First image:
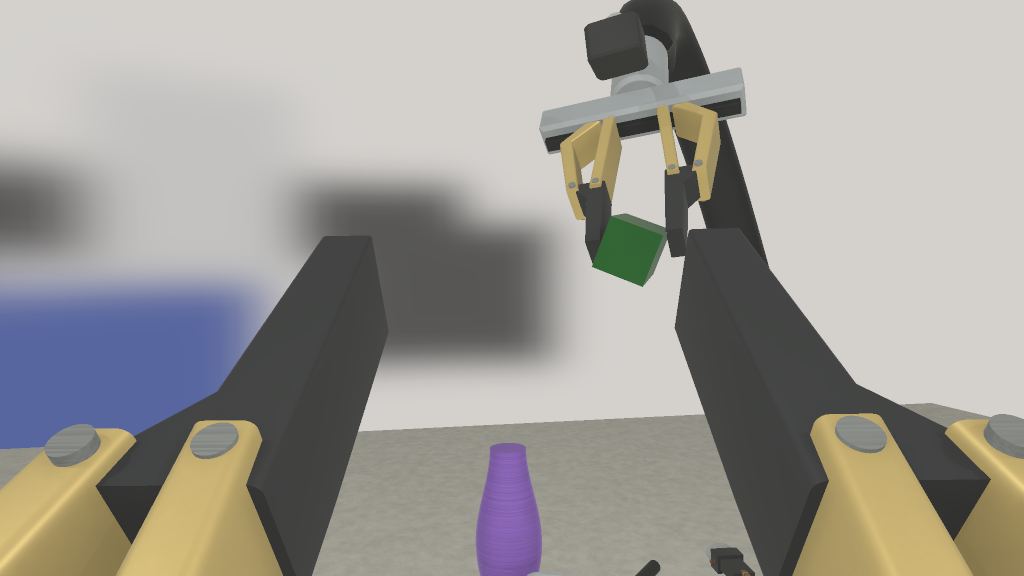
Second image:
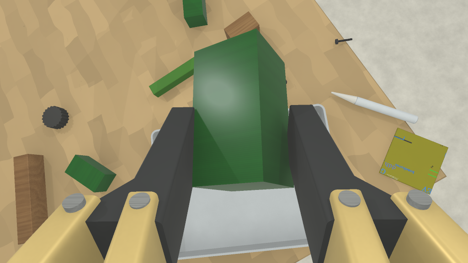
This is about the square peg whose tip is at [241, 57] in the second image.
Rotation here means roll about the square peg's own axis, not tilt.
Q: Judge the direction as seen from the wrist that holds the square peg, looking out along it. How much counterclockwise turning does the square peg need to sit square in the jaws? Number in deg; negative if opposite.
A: -29
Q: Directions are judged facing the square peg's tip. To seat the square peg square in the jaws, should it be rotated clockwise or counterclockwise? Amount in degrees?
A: 29° counterclockwise
